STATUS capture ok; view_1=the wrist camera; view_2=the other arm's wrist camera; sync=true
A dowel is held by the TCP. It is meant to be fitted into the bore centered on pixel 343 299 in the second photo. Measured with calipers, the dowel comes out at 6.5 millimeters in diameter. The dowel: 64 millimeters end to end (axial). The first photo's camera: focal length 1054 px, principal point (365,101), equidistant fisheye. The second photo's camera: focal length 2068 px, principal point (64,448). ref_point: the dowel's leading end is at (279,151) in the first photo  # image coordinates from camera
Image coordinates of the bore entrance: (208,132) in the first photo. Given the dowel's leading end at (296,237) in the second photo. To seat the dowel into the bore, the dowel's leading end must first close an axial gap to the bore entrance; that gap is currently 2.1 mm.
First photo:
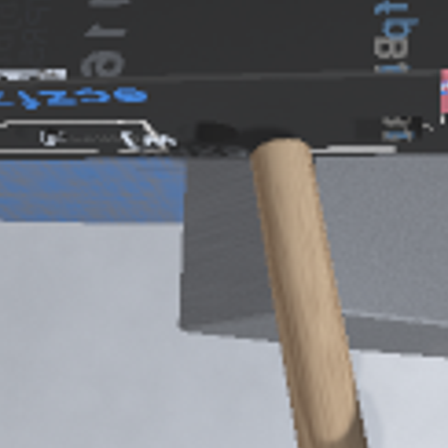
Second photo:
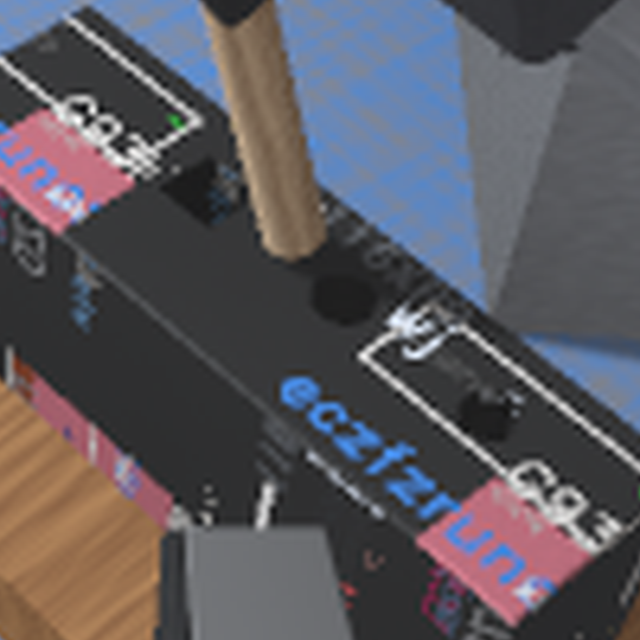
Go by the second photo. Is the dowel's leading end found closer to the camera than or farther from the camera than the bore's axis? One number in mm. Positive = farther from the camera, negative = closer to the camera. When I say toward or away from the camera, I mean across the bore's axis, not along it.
5

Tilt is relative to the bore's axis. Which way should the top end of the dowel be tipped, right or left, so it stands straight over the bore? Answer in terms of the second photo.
It should be tipped right.

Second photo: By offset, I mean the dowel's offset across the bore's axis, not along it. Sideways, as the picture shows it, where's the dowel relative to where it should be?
Too far left
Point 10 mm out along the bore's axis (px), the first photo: (203,221)
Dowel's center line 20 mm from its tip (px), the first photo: (309,322)
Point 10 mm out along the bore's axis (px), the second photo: (358,230)
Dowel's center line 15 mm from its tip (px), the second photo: (269,131)
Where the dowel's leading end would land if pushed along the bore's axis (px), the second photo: (293,251)
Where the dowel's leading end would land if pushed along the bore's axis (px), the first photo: (280,133)
